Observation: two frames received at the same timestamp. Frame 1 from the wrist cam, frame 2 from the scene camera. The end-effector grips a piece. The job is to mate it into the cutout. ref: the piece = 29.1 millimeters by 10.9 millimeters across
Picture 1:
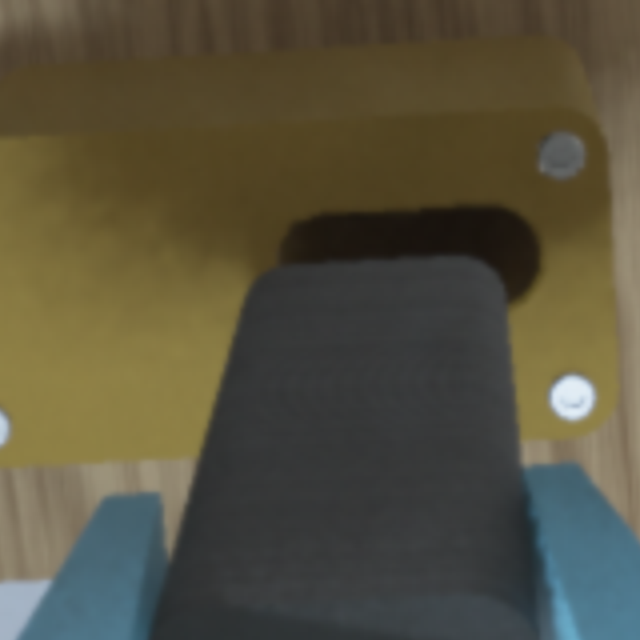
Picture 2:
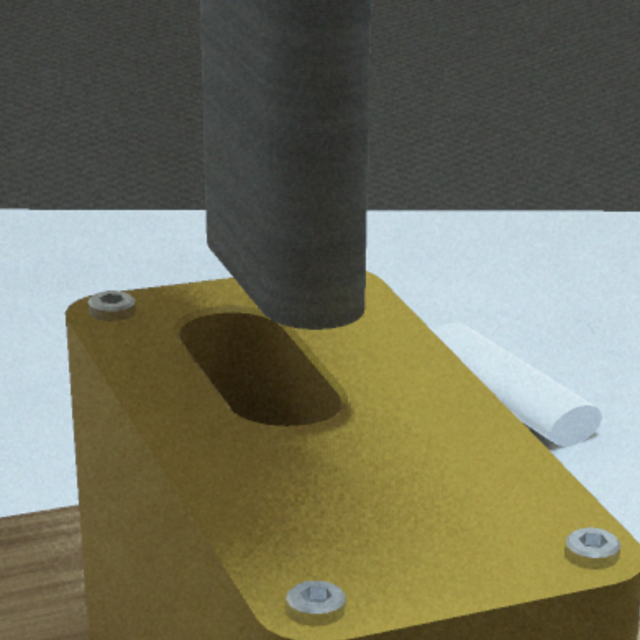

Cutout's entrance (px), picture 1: (407,263)
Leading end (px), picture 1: (374,308)
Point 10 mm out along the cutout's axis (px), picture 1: (406,286)
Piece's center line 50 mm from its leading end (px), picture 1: (359,460)
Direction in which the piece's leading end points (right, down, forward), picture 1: [0.03, -0.25, 0.97]
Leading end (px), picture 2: (283,274)
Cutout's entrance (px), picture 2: (258,362)
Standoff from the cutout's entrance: 12.0 mm
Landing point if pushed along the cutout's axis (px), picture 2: (283,373)
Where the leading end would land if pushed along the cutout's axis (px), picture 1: (376,279)
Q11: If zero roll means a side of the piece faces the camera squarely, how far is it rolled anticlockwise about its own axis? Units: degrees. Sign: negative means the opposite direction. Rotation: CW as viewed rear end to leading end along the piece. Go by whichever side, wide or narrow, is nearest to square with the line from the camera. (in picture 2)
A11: +20
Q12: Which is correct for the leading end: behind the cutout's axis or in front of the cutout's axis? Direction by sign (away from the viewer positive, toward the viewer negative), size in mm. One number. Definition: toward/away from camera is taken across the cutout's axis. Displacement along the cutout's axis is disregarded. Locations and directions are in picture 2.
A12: -2.9
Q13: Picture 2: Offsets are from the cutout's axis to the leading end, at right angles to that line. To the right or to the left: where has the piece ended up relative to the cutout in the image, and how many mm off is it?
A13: To the right, 2.8 mm
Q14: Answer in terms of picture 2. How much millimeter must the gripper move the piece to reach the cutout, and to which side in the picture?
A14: 2.8 mm to the left
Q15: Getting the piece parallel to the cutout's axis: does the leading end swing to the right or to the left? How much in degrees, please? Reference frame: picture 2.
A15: 0 degrees
